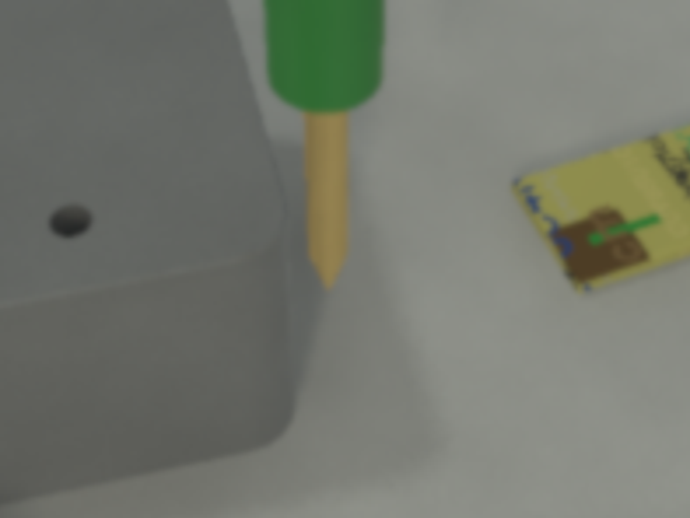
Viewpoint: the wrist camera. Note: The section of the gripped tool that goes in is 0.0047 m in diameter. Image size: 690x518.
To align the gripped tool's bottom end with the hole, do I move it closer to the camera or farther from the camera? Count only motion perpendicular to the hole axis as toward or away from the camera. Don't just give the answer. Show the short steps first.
Bottom at [328, 287], hole at [70, 220]
Gap along the axis ≈ 5.5 mm
Pushed straight in, it lands at [329, 315]
Its miss has a component of 124.5 px closer to the camera
Scale that way ≈ 6.25 px/mm
Offset = 124.5 / 6.25 = 19.9 mm
So: Farther
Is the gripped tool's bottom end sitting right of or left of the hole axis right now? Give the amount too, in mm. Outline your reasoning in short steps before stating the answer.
Bottom at [328, 287], hole at [70, 220]
Gap along the axis ≈ 5.5 mm
Pushed straight in, it lands at [329, 315]
Its miss has a component of 246.5 px right
Scale that way ≈ 8.05 px/mm
Offset = 246.5 / 8.05 = 30.6 mm
So: 30.6 mm right
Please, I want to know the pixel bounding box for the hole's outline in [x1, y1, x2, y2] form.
[49, 204, 92, 237]
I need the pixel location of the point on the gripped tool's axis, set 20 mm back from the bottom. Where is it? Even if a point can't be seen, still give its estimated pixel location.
[327, 175]
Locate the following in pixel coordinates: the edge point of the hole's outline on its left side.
[49, 223]
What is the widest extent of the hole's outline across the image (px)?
44
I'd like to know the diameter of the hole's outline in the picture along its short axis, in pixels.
32
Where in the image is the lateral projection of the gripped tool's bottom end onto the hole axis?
[65, 192]
